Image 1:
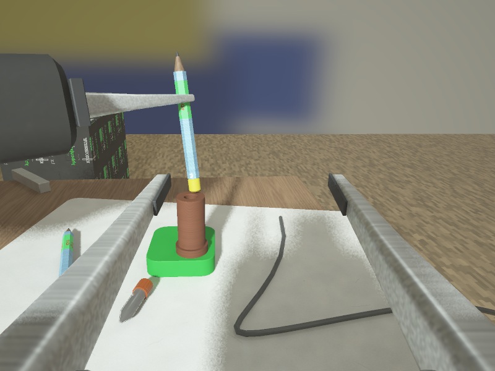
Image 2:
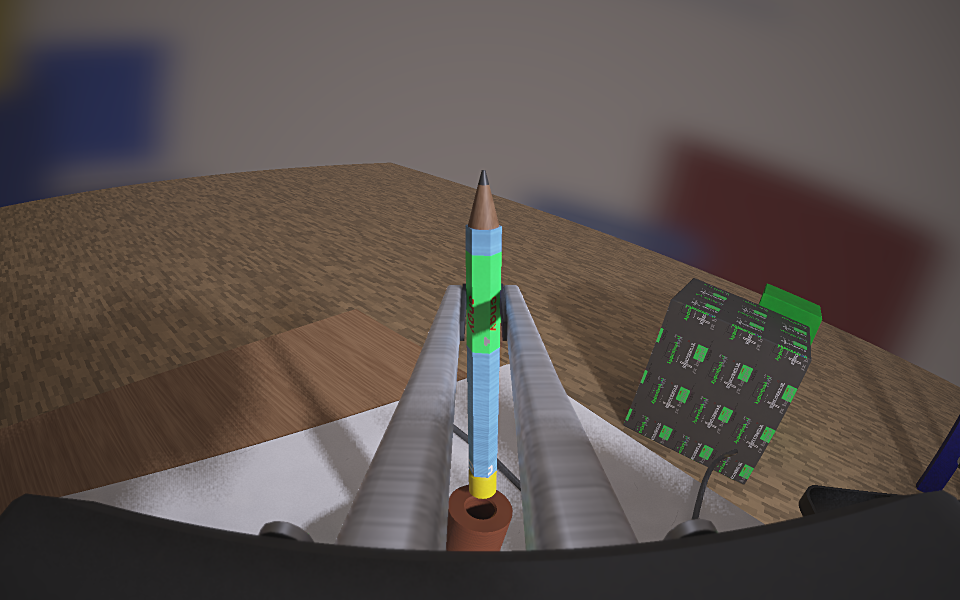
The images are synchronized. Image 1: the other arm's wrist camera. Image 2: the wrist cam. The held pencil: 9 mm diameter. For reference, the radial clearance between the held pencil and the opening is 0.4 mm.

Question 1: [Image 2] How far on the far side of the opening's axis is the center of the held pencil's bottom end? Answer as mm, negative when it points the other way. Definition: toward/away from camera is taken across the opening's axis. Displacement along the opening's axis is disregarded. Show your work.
Image 2: bottom at (482, 491), opening at (480, 507)
Image 1: bottom at (195, 190), opening at (190, 196)
Let g be the gap along the axis, d the offset away from image 2's camera, and s the offset to the right in image 2
s ≈ -0.8 mm
In image 2 it looks 5.4 mm out along the axis: 0.69 g + 0.72 d = 5.4
In image 1 it looks 3.6 mm across the axis (right is positive): 0.92 d + 0.4 s = 3.6
Solving: g = 3.4 mm, d = 4.3 mm
Answer: +4.3

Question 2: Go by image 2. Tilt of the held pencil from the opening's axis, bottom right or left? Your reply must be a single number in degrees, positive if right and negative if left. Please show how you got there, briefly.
Bottom at (482, 491)
50 mm back along its center line: (483, 362)
If it were straight, that would be at (516, 365)
The difference has a component of 32.9 px left
At about 3.63 px/mm, that's 32.9 / 3.63 = 9.1 mm
Its rear end leans asin(9.1 / 50) = 10° that way, so its bottom points right
Answer: +10

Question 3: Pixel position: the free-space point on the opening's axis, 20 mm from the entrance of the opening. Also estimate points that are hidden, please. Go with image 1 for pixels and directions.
(190, 171)

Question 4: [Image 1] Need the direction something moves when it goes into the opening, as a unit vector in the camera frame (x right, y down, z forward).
[-0.03, 0.94, 0.35]

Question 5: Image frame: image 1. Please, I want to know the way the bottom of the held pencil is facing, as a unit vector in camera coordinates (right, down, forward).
[0.10, 0.97, 0.22]

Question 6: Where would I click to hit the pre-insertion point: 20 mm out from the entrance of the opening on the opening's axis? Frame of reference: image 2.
(492, 464)

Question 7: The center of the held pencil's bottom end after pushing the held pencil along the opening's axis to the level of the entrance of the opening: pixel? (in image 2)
(480, 497)

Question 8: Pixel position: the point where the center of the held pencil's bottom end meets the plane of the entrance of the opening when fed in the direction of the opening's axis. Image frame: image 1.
(195, 194)

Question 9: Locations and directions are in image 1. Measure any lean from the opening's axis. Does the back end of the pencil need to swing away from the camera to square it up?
No

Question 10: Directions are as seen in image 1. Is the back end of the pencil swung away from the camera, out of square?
Yes
